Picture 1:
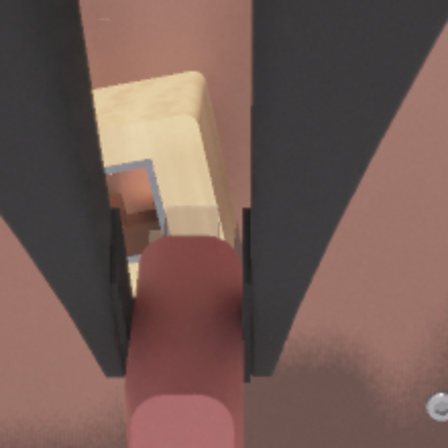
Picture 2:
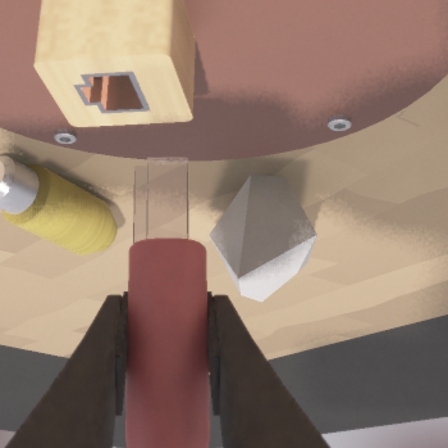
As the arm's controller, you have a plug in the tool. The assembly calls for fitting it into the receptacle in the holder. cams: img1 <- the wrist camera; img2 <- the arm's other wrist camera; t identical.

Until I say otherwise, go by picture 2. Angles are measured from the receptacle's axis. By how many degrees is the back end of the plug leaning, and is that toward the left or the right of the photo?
3°, toward the right.
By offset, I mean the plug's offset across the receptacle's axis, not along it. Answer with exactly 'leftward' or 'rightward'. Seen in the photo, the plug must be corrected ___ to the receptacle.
leftward
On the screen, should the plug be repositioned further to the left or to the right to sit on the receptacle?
It should be repositioned further to the left.
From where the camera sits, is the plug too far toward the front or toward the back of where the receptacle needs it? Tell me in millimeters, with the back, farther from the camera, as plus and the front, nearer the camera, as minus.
-3 mm
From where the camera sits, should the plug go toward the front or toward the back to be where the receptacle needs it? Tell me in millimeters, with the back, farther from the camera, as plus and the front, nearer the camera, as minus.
+3 mm
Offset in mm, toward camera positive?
3 mm
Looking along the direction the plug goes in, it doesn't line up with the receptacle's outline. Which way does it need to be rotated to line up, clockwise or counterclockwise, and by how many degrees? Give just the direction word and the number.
counterclockwise 11
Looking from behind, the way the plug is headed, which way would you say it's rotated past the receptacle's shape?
Clockwise.
